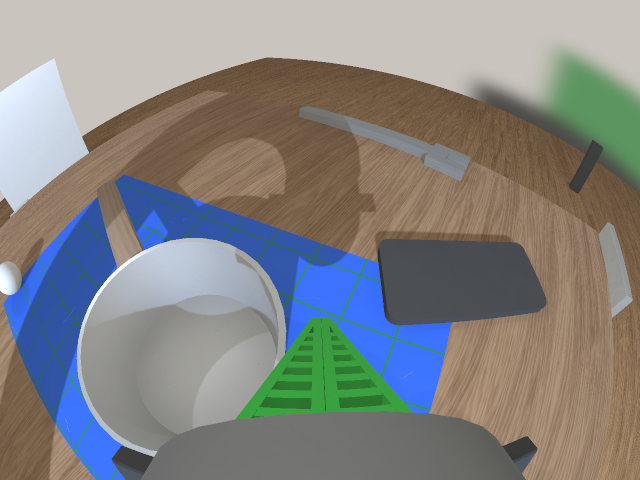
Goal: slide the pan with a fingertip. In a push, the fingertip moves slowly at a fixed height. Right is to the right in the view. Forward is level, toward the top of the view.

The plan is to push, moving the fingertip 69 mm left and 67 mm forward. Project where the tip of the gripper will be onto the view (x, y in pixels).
(217, 227)

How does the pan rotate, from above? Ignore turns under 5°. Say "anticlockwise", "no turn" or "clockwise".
anticlockwise
